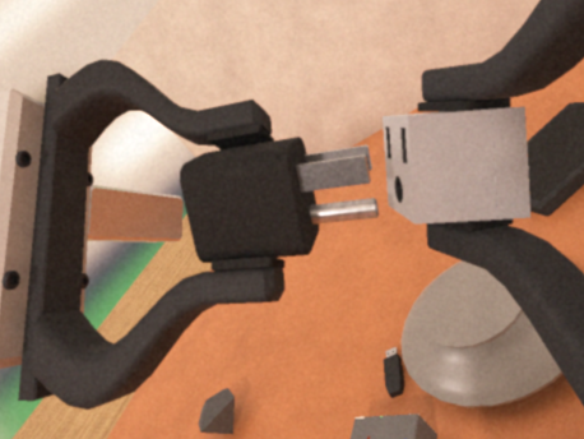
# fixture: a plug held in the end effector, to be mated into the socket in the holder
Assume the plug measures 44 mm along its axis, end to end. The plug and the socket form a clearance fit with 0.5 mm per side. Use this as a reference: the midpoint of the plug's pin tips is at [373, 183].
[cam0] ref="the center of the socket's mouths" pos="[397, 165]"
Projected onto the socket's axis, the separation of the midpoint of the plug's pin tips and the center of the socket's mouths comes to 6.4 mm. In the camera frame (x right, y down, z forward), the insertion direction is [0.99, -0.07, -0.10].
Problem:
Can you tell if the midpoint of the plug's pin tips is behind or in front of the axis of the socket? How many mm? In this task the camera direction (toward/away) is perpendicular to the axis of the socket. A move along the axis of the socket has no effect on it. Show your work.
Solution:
Tip at [373, 183], socket at [397, 165]
Gap along the axis ≈ 6.4 mm
Pushed straight in, it lands at [401, 182]
Its miss has a component of 2.6 px toward the viewer
Scale that way ≈ 1.2 px/mm
Offset = 2.6 / 1.2 = 2.2 mm
Final answer: 2.2 mm in front
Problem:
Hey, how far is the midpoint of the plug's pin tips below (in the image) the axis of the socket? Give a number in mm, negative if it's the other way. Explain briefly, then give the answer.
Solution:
Tip at [373, 183], socket at [397, 165]
Gap along the axis ≈ 6.4 mm
Pushed straight in, it lands at [401, 182]
Its miss has a component of 17.0 px toward the bottom of the picture
Scale that way ≈ 4.23 px/mm
Offset = 17.0 / 4.23 = 4.0 mm
Final answer: 4.0
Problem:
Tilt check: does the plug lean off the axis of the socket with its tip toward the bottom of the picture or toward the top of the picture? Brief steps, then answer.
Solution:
Tip at [373, 183]
30 mm back along its center line: [253, 198]
If it were straight, that would be at [246, 191]
The difference has a component of 8.2 px toward the bottom of the picture
At about 4.01 px/mm, that's 8.2 / 4.01 = 2.0 mm
Its tail end leans asin(2.0 / 30) = 4° that way, so its tip points toward the top of the picture
Final answer: Up
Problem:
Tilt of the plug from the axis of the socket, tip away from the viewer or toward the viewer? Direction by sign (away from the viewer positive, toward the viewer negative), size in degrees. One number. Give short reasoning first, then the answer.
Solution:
If it were straight, the plug would be seen about 78° from end-on
It's seen about 93° from end-on
Its tail end leans 93 - 78 = 15° away from the viewer, so its tip points toward the viewer
Final answer: -15
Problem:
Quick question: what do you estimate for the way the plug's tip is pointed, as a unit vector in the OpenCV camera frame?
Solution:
[0.92, -0.16, -0.35]
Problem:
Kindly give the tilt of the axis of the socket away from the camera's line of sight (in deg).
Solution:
75
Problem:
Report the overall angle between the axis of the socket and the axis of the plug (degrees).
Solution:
16
